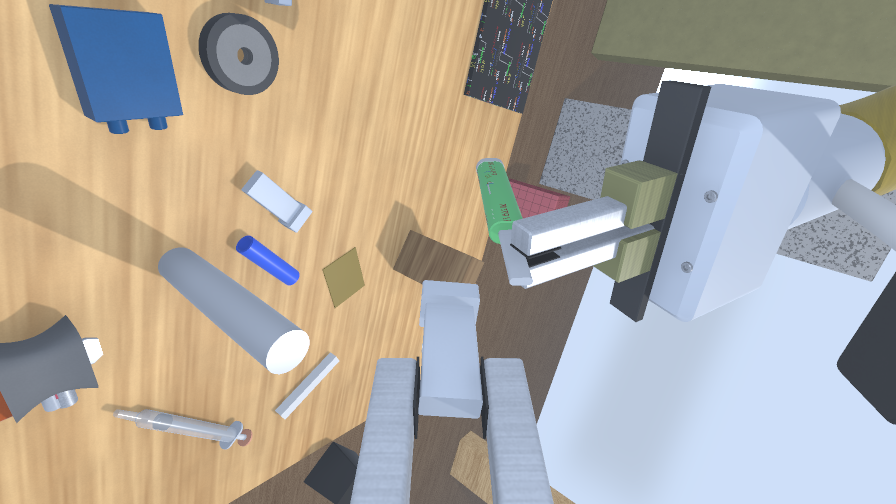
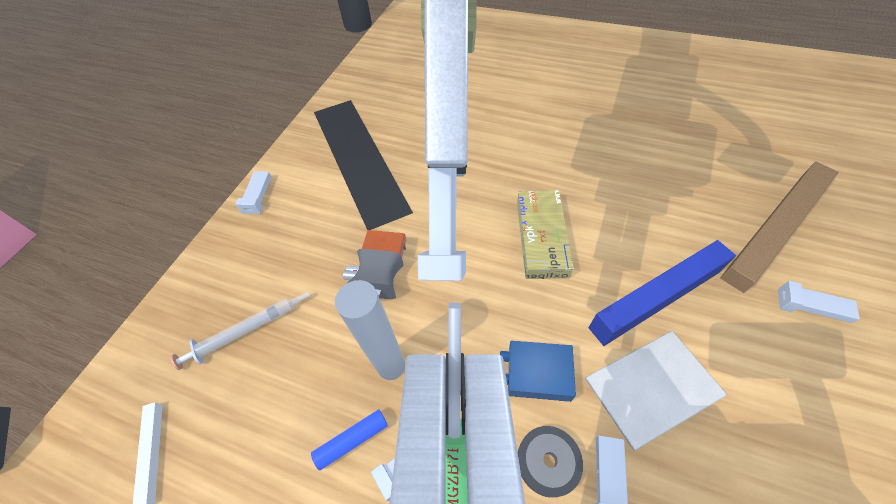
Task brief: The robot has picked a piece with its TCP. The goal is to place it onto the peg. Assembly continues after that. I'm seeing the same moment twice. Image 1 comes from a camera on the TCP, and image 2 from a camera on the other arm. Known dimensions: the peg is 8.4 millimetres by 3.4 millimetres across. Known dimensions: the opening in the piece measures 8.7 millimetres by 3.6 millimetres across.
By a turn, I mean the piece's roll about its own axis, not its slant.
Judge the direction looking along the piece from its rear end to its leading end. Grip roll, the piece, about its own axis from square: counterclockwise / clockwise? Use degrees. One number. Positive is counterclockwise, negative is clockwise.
-5

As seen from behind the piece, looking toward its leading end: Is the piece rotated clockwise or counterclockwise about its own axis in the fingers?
Clockwise

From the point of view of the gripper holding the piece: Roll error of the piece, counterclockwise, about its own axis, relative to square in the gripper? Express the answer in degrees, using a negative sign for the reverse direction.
-5

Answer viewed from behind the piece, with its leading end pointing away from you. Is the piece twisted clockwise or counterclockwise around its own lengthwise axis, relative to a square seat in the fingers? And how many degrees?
5 deg clockwise
